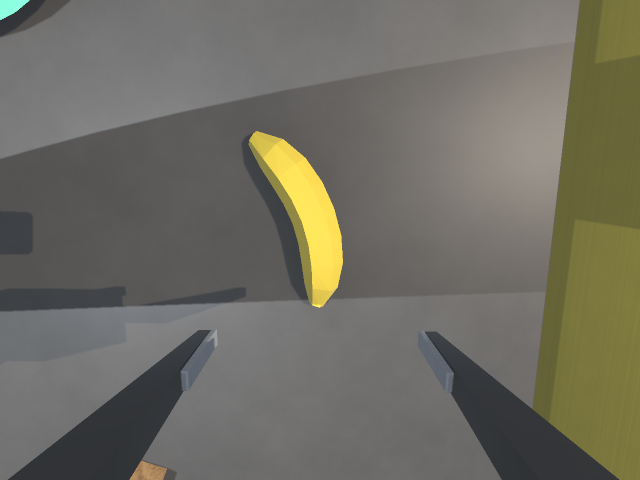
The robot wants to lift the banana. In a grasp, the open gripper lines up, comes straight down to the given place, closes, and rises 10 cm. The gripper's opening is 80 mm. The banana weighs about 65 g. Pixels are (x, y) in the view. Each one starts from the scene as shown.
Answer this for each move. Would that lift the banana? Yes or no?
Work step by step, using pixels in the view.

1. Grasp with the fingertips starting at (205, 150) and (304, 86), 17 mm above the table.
Way in: clear.
Between the pads: nothing. They close 12 mm to the side of it.
Answer: No

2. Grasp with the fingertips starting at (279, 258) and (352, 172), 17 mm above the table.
Way in: clear.
The fingers overlap it by 11 mm from their tips.
They meet a corner or a slope.
That's too steep for friction to hold.
Answer: No
